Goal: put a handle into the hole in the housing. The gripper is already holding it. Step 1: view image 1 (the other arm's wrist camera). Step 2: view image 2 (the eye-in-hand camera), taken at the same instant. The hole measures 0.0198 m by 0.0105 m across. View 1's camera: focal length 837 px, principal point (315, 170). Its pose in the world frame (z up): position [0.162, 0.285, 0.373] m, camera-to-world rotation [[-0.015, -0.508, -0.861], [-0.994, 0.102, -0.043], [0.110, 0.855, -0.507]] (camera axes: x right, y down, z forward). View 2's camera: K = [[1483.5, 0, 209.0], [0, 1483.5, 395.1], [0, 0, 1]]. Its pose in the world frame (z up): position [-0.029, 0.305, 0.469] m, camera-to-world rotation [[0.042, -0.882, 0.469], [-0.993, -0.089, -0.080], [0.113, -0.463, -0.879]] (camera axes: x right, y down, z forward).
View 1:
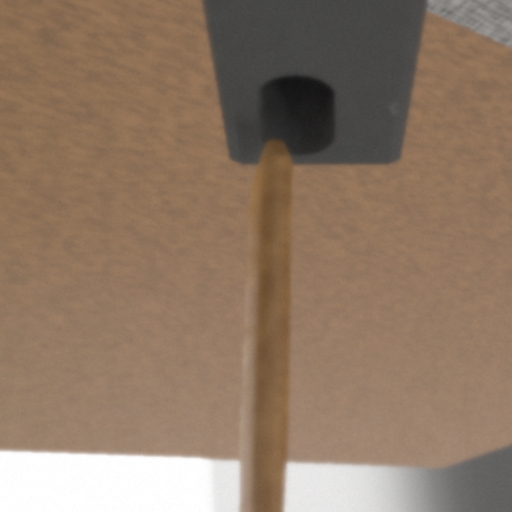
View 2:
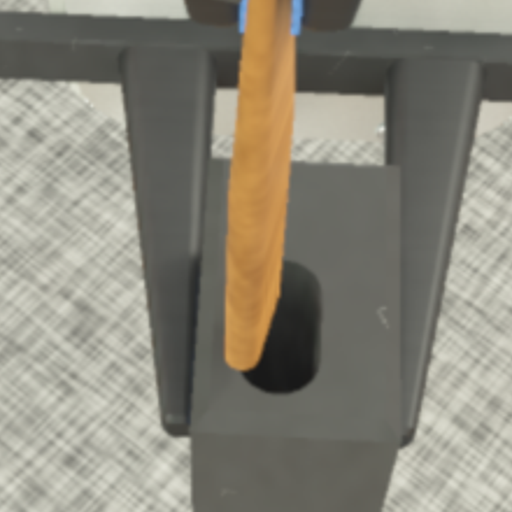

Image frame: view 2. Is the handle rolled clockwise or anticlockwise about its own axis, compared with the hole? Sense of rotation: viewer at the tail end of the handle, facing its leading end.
clockwise
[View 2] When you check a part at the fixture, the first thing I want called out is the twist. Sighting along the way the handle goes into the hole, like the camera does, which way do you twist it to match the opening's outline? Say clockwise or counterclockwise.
counterclockwise
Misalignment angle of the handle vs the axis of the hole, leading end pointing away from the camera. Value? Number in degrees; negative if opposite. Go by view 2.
1.0
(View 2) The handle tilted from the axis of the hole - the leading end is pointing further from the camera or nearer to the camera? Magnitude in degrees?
1.0 degrees further
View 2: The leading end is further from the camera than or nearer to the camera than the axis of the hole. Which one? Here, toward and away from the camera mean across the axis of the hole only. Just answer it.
nearer
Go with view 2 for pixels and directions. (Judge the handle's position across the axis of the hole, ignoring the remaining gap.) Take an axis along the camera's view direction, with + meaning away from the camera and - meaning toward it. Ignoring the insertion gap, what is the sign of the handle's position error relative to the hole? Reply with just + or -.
-
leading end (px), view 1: (271, 154)
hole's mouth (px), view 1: (296, 118)
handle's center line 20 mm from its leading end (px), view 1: (267, 290)
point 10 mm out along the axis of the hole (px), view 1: (296, 182)
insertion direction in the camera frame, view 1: [0.00, -0.87, 0.50]
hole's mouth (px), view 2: (280, 325)
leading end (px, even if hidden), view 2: (251, 338)
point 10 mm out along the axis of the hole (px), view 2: (283, 284)
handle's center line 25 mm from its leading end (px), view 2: (257, 228)
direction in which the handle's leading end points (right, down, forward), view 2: [0.00, 0.44, 0.90]
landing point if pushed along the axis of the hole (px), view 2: (250, 351)
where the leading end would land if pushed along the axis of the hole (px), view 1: (271, 133)
